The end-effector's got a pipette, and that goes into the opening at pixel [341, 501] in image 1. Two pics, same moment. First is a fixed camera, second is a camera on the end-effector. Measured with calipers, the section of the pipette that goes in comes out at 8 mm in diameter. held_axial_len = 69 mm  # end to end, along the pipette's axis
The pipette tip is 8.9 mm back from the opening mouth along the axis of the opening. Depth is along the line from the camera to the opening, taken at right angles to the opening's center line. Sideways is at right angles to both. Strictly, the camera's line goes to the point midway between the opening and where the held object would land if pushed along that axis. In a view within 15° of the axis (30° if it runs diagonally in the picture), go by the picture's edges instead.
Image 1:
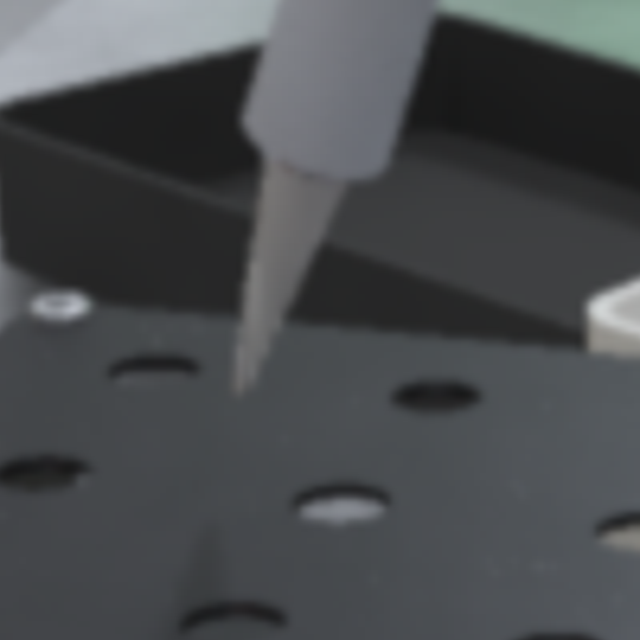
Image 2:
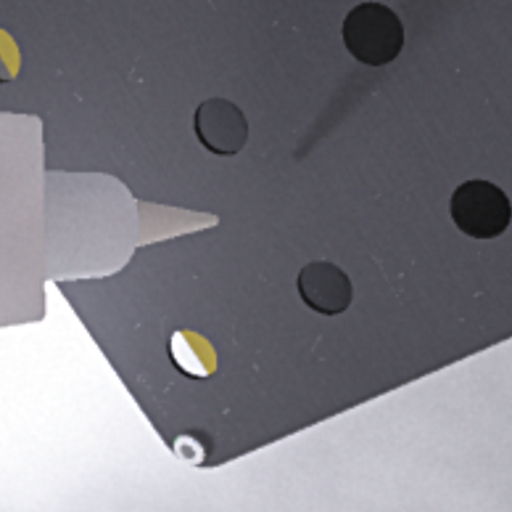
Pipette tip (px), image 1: [240, 389]
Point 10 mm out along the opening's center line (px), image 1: [335, 404]
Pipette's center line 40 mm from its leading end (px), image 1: [347, 36]
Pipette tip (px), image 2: [213, 220]
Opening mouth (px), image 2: [220, 126]
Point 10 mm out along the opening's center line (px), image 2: [191, 148]
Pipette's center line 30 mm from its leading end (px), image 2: [92, 224]
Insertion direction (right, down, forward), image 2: [0.20, -0.39, 0.90]
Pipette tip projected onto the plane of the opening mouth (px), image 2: [238, 197]
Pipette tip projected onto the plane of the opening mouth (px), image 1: [246, 475]

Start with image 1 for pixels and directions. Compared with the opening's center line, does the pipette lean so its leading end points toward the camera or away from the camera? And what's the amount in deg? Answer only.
Away, 13.5°

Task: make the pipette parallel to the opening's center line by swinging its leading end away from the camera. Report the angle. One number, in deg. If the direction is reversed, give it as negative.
-13.5

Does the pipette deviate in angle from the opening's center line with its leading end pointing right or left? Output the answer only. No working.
Left

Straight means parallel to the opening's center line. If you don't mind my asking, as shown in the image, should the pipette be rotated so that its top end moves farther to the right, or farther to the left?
Its top end should move 17.2° farther to the left.

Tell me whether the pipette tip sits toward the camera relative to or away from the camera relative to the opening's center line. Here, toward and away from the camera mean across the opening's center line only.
Away

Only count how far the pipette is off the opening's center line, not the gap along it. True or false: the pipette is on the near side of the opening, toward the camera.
False
